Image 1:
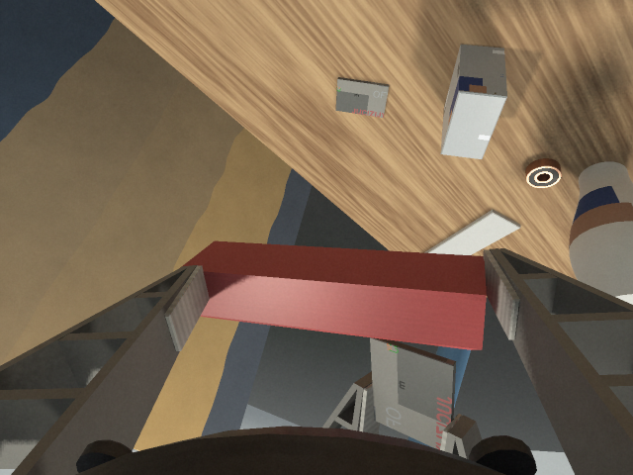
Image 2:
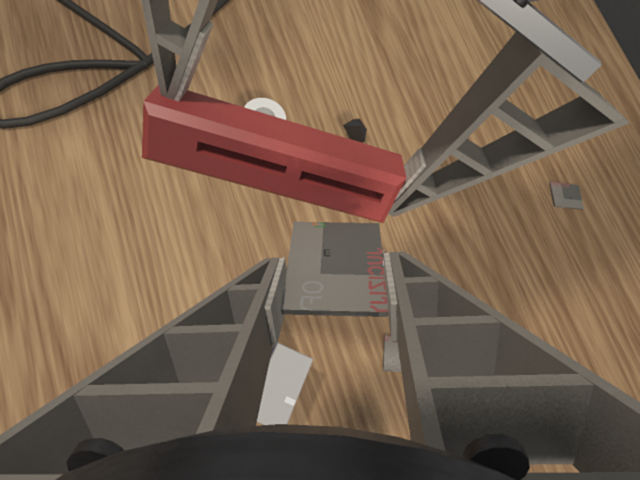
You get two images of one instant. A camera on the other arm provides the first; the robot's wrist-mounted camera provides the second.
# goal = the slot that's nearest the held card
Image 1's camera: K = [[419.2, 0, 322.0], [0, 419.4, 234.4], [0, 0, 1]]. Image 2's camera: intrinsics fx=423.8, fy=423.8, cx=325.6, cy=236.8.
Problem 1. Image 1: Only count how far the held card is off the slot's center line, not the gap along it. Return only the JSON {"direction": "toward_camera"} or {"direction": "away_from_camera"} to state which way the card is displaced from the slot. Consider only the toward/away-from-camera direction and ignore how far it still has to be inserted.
{"direction": "away_from_camera"}

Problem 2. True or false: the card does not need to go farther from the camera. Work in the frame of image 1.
True

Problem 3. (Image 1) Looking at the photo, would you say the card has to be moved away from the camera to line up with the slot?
No

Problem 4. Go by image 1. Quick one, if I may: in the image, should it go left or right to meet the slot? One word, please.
left

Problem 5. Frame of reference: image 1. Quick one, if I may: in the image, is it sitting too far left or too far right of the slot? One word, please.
right
